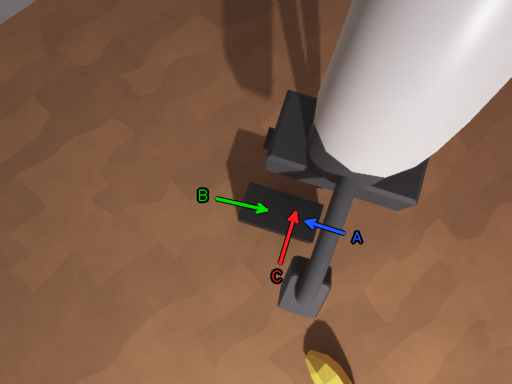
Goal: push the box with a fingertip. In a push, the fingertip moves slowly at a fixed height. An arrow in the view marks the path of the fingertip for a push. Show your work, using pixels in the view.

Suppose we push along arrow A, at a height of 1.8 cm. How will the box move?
Center of mass: (279, 213)
Path: (343, 233) to (306, 221)
The line of the push goes through the center of mass.
That leaves almost no lever to turn it.
Answer: It slides along with almost no turn.
